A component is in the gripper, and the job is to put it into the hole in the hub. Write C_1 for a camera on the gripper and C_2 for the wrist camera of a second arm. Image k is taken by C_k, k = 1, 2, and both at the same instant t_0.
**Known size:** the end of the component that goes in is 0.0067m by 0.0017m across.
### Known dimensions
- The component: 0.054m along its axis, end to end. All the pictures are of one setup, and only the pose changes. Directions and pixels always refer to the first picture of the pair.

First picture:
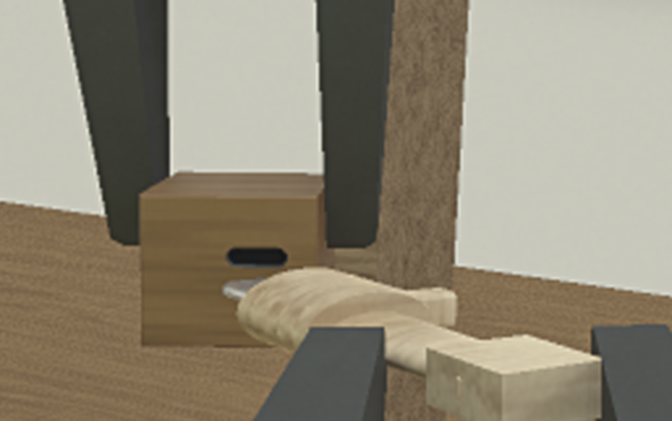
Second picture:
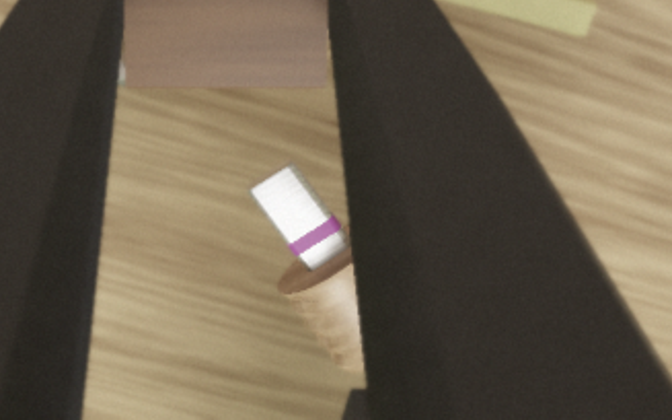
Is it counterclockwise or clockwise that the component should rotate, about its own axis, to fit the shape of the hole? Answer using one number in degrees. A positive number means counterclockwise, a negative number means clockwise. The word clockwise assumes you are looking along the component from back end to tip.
1
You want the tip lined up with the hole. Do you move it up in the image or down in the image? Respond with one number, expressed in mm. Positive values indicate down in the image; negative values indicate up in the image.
-0.4
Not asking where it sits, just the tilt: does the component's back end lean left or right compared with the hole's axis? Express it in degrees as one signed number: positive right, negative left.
35
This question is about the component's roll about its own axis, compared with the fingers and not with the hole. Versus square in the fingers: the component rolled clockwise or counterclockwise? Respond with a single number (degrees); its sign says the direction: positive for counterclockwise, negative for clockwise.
-2
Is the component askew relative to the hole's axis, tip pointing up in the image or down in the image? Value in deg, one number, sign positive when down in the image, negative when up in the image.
1
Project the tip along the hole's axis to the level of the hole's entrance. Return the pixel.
(269, 260)

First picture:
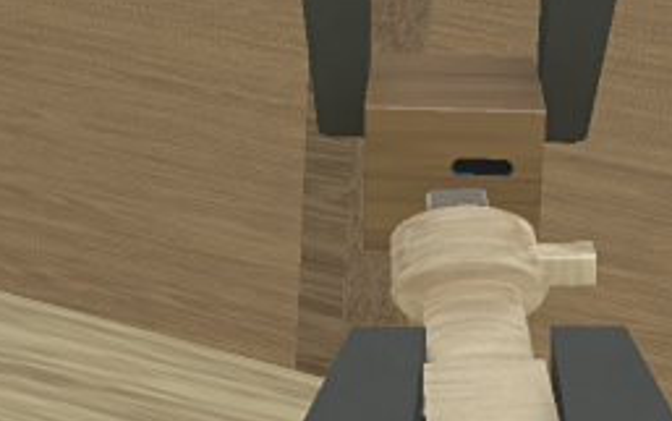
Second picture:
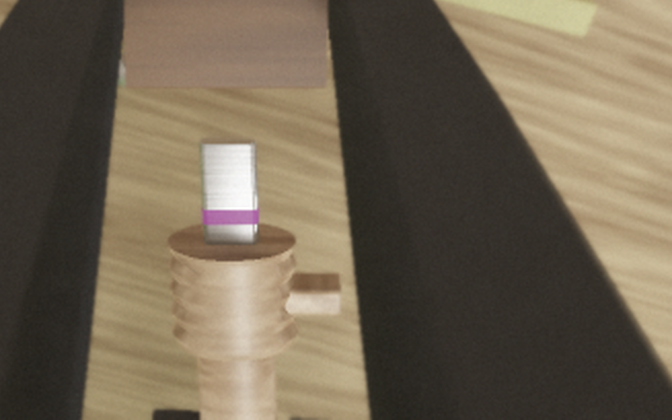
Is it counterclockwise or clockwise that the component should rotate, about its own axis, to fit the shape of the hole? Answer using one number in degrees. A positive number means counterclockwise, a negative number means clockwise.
-3
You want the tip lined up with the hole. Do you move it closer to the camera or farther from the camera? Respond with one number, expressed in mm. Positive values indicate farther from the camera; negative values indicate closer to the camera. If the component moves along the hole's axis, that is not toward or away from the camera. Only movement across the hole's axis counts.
0.9
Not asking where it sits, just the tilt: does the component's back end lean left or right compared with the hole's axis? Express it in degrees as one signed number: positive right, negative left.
2
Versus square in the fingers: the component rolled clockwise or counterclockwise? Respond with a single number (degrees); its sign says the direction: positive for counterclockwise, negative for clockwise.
0
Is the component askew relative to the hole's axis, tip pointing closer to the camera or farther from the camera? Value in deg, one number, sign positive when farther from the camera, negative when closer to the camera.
1
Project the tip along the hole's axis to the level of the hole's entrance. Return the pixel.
(455, 163)

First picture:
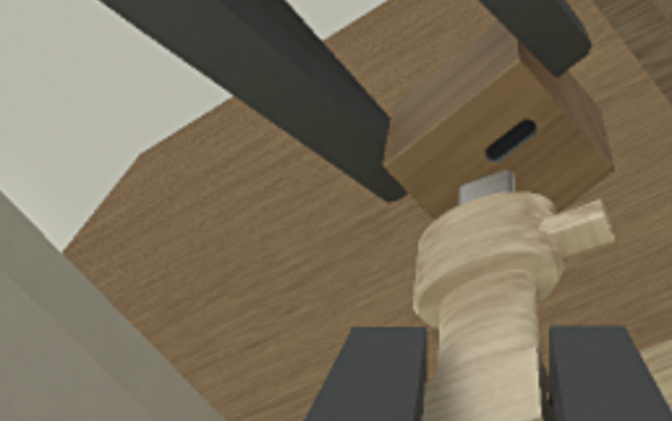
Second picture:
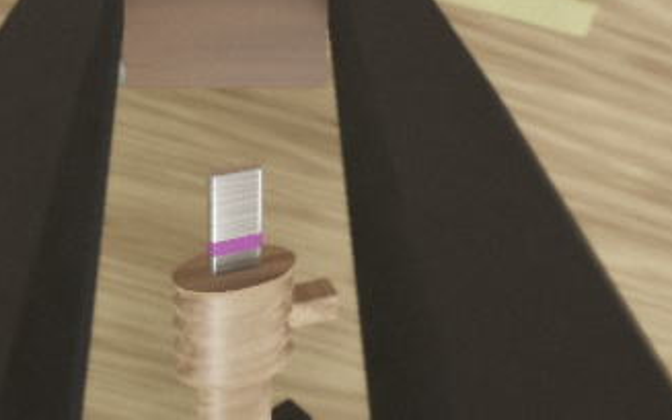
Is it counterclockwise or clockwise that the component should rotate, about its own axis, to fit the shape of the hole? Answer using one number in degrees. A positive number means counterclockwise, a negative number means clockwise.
19
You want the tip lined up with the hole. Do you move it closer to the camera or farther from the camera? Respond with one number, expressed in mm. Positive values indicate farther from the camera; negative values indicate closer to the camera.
0.0
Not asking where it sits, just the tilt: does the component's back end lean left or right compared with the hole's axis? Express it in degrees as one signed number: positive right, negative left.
0
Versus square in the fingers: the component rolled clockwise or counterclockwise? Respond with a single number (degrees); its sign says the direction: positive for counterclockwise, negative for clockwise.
21
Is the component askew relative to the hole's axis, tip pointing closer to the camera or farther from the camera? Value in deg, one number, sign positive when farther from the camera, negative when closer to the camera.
0
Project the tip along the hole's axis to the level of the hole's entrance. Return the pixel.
(485, 141)

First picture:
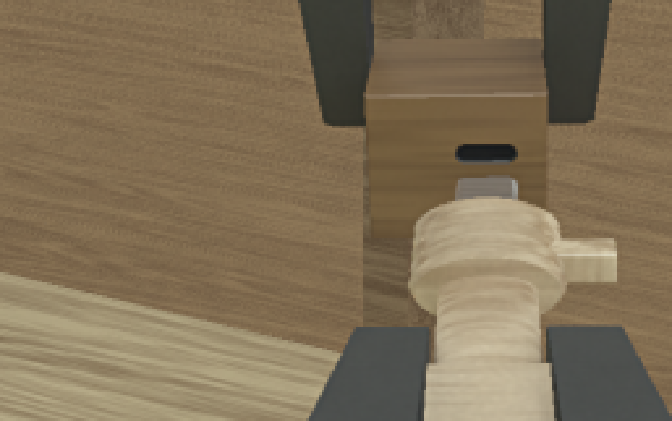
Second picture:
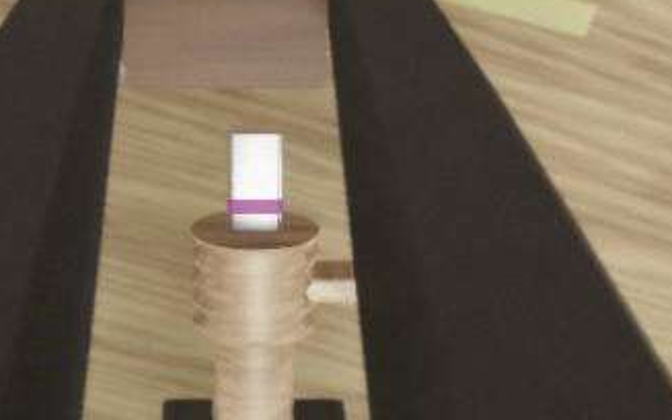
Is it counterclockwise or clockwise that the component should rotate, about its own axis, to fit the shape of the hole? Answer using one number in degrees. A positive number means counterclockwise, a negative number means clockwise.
0
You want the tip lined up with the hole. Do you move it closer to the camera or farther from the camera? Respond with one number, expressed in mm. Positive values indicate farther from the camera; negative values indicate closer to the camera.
0.0
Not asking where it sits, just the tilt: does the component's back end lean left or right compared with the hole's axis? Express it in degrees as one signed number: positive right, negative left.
0
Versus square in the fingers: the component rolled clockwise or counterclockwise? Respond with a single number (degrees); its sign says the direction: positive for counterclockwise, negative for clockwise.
0
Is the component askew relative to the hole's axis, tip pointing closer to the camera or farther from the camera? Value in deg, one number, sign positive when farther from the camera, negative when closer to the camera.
0
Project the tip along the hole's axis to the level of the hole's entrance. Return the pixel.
(486, 153)

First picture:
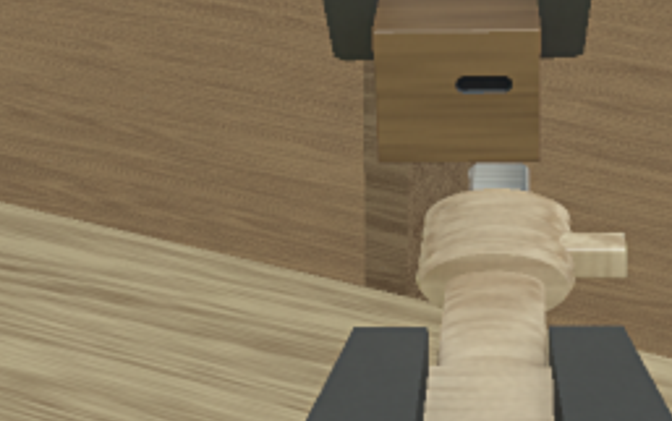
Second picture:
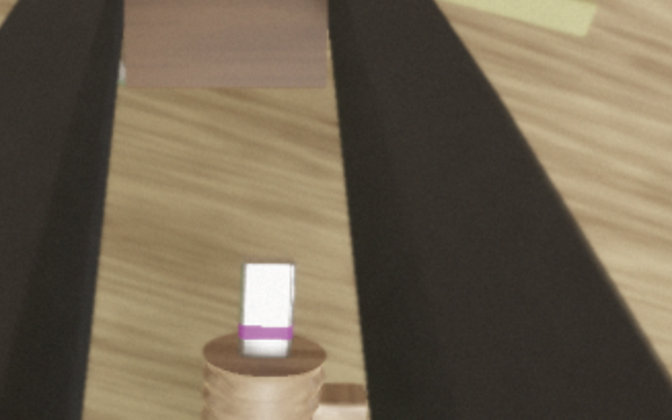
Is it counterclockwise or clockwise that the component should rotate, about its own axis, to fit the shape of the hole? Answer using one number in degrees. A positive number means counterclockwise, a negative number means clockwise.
0
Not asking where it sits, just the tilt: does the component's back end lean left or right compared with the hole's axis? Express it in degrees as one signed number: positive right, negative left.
-2
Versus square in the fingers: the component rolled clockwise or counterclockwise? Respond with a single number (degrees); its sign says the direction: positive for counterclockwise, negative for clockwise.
0
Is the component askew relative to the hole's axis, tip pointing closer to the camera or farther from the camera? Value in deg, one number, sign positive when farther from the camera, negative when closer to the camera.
0
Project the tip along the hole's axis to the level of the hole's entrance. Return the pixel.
(496, 84)
